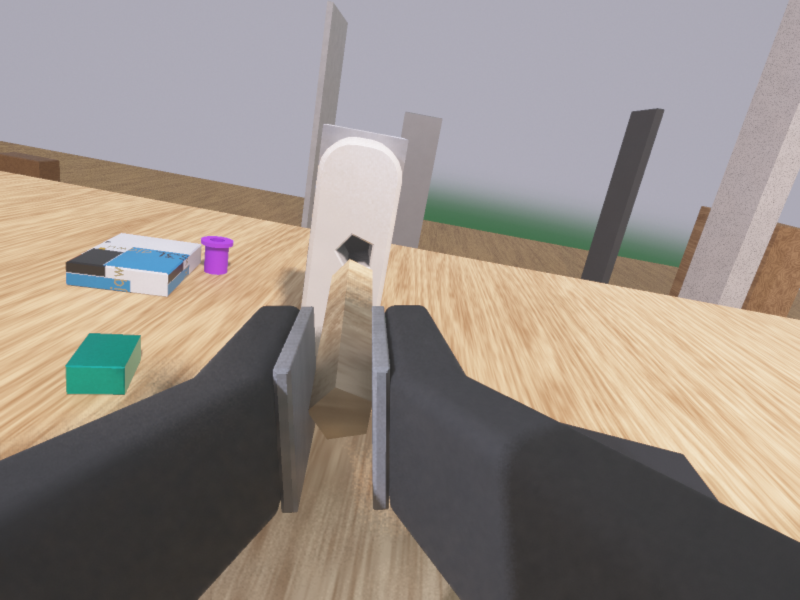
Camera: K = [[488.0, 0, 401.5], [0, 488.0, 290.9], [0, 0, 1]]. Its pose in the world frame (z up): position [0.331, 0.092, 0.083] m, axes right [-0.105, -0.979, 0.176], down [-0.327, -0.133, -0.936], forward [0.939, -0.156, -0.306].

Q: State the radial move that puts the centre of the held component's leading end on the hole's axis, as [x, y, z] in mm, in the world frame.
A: [0.0, 0.0, 0.1]

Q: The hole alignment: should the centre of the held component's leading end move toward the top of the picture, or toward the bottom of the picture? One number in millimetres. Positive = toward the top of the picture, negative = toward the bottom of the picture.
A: 0

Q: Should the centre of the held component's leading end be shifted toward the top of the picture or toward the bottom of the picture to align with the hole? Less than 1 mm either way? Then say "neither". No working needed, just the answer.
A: neither

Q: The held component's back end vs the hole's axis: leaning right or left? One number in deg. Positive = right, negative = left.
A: -0.9

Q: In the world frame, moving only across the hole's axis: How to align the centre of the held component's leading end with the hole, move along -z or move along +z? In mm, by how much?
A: 0 mm

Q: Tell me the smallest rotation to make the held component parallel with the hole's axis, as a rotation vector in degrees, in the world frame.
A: [0, 6, 0]

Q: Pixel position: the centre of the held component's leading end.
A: (353, 278)

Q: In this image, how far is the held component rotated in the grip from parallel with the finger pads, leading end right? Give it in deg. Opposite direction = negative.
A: 0.3

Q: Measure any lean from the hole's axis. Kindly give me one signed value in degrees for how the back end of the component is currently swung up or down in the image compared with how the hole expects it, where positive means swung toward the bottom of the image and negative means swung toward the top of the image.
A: +6.4°

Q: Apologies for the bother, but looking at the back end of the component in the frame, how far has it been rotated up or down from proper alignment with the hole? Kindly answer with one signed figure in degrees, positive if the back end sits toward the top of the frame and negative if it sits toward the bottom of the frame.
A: -6.4°

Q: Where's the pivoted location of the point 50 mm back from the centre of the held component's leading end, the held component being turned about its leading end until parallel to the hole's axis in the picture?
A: (346, 374)

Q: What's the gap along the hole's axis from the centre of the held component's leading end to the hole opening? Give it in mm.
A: Can't tell exactly from nearly end-on: roughly 13 to 29 mm. A side view would settle it.

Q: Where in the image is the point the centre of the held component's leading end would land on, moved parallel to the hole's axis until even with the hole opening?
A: (355, 254)

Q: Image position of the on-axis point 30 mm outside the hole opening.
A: (353, 284)

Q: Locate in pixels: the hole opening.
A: (355, 254)
